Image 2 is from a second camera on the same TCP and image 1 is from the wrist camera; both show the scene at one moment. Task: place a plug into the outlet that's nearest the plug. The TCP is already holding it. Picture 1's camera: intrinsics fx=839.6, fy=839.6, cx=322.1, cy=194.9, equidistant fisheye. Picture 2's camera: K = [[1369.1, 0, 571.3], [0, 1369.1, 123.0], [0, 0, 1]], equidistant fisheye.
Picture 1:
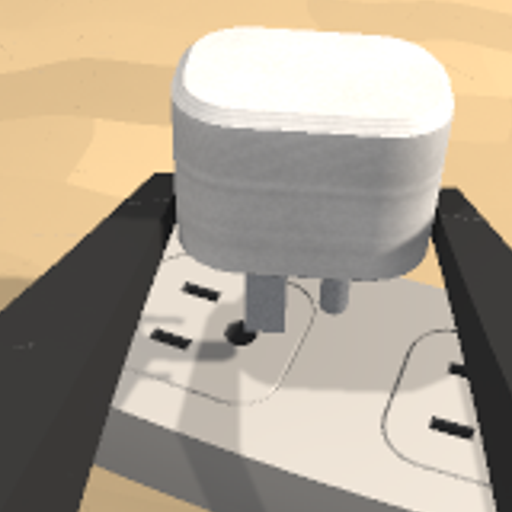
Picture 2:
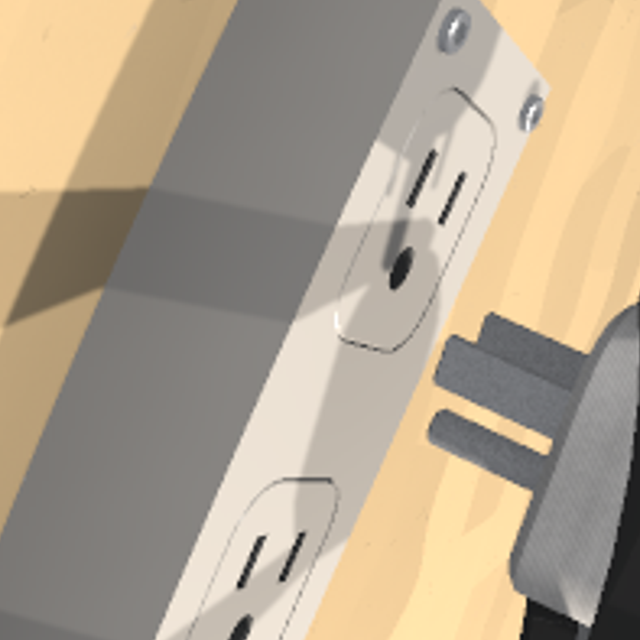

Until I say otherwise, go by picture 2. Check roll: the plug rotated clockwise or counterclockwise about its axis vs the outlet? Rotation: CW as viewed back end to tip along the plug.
counterclockwise

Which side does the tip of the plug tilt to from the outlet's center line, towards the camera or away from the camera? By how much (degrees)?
towards, 2°

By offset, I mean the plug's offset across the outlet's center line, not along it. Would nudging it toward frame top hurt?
No

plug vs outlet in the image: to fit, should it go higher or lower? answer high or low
high
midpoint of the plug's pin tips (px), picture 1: (297, 304)
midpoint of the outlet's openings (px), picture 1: (211, 323)
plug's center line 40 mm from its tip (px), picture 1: (312, 97)
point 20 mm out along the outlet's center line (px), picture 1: (206, 242)
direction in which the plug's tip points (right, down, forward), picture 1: [-0.07, 0.79, 0.61]
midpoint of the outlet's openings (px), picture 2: (420, 226)
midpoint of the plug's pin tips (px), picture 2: (448, 382)
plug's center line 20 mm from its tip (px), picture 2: (595, 450)
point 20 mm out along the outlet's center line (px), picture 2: (563, 288)
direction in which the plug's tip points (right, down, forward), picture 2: [-0.90, -0.36, 0.25]
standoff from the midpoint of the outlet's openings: 11.5 mm
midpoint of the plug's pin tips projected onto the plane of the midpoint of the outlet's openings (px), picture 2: (368, 344)
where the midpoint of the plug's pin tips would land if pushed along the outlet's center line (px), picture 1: (295, 348)
